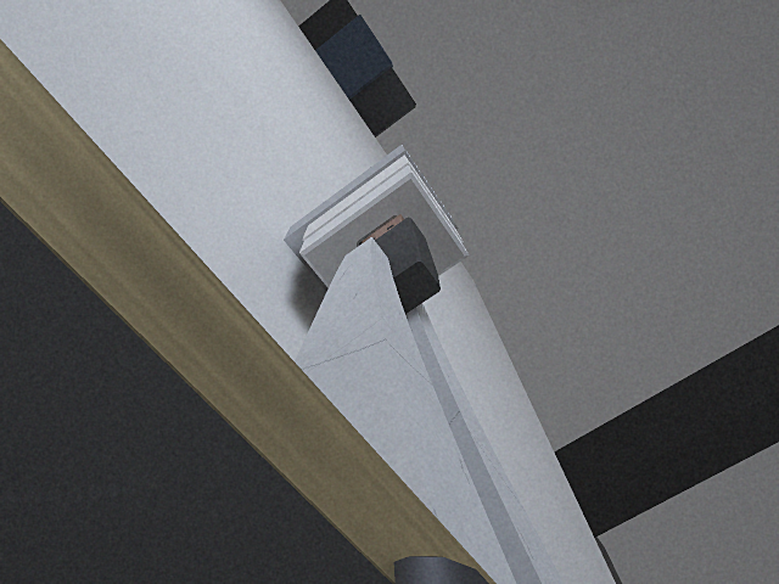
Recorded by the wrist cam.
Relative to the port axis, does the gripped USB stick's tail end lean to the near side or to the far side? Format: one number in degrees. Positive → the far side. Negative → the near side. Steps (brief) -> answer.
Leading end at (386, 234)
10 mm back along its center line: (387, 246)
If it were straight, that would be at (387, 246)
The difference has a component of 0.2 px to the far side
At about 4.14 px/mm, that's 0.2 / 4.14 = 0.0 mm
Its tail end leans asin(0.0 / 10) = 0° that way
Answer: 0
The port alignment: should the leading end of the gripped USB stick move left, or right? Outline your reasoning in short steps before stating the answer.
Leading end at (386, 234), port at (382, 237)
Gap along the axis ≈ 11.2 mm
Pushed straight in, it lands at (384, 223)
Its miss has a component of 3.8 px right
Scale that way ≈ 3.69 px/mm
Offset = 3.8 / 3.69 = 1.0 mm
Answer: Left
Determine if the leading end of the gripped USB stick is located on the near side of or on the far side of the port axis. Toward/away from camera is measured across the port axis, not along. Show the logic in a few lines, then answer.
Leading end at (386, 234), port at (382, 237)
Gap along the axis ≈ 11.2 mm
Pushed straight in, it lands at (384, 223)
Its miss has a component of 14.3 px to the near side
Scale that way ≈ 3.58 px/mm
Offset = 14.3 / 3.58 = 4.0 mm
Answer: Near side
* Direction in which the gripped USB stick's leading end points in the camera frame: [-0.03, -0.38, 0.93]
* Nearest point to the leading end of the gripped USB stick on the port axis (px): (383, 250)
